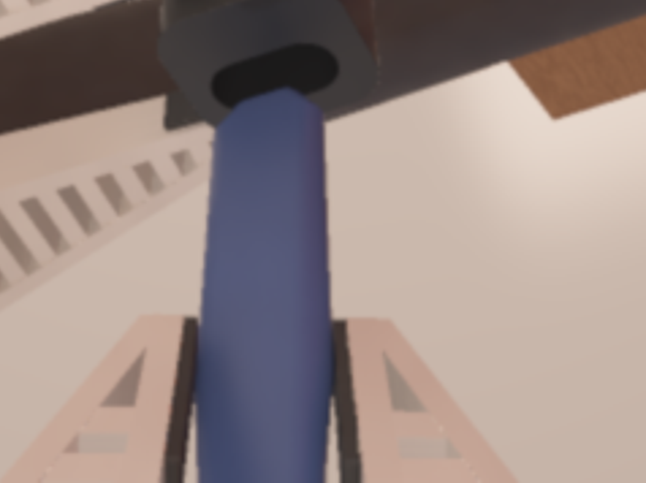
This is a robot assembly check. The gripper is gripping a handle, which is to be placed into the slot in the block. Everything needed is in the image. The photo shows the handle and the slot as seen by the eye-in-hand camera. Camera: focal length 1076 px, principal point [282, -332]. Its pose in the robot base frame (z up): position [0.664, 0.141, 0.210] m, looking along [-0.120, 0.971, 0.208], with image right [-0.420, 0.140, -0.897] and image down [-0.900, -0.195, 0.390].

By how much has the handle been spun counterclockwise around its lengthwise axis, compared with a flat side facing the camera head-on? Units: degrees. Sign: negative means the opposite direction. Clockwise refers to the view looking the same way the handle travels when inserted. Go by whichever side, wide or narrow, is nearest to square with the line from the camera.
25

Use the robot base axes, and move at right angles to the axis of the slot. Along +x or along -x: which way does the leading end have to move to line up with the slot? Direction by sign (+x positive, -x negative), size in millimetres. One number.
0

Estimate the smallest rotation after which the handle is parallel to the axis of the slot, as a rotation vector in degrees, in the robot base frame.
[0, 0, -1]

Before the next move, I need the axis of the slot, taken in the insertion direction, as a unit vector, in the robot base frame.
[0.31, 0.95, 0.00]

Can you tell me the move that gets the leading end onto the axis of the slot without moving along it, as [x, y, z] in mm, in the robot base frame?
[0.0, 0.0, -0.8]

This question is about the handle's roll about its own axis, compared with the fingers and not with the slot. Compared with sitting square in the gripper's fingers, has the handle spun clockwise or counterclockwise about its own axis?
counterclockwise
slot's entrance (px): [274, 77]
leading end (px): [268, 104]
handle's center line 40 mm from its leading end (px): [263, 404]
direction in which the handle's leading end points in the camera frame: [0.00, -0.45, 0.89]
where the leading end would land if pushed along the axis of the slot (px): [269, 79]
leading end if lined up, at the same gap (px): [274, 103]
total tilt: 1°
